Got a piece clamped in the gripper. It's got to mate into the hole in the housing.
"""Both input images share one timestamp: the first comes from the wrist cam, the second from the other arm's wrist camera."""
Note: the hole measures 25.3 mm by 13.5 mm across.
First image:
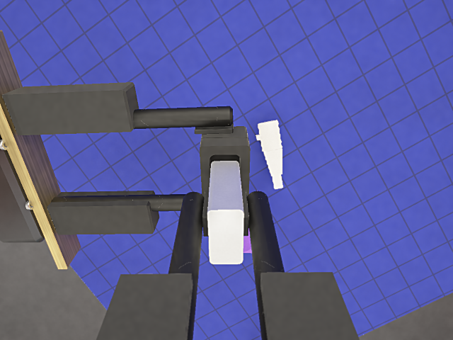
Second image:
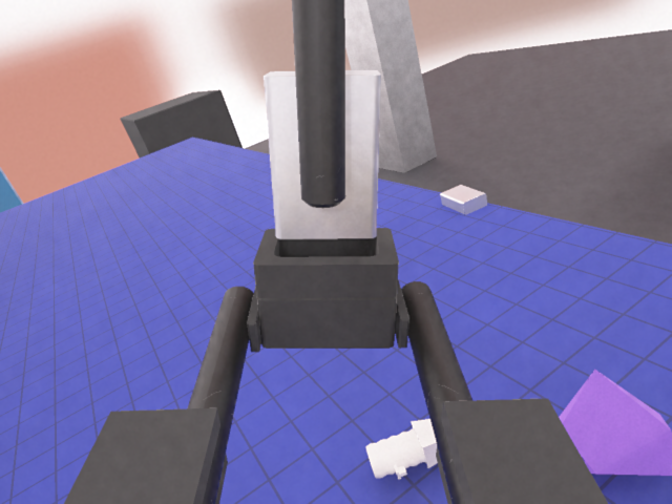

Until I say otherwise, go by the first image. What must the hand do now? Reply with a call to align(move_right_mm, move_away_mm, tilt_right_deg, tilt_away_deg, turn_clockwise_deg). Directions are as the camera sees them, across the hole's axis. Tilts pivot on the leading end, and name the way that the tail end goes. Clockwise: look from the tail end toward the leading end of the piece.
align(0.0, 0.0, 0, 0, 0)

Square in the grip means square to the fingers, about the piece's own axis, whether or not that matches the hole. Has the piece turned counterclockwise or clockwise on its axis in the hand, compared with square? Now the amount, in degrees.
0 degrees
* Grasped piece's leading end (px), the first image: (225, 185)
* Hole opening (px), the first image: (225, 180)
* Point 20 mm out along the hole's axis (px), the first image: (225, 205)
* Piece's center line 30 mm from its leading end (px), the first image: (225, 228)
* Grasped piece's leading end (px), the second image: (326, 229)
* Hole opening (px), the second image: (326, 244)
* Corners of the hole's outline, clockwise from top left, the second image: (279, 234), (376, 233), (380, 256), (272, 257)
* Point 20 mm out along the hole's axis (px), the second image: (325, 165)
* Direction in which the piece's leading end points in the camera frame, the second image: [0.02, 0.89, 0.45]
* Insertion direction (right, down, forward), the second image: [0.02, 0.89, 0.45]
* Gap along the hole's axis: 4.2 mm
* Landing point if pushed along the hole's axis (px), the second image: (326, 244)
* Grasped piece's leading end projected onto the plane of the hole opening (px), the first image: (225, 180)

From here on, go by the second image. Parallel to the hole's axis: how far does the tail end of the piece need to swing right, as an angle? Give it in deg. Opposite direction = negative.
0
